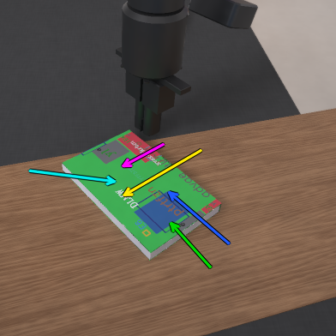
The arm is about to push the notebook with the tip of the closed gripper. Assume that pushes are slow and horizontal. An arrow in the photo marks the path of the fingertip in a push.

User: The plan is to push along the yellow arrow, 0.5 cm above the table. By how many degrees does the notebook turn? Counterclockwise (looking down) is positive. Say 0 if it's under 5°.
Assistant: 0
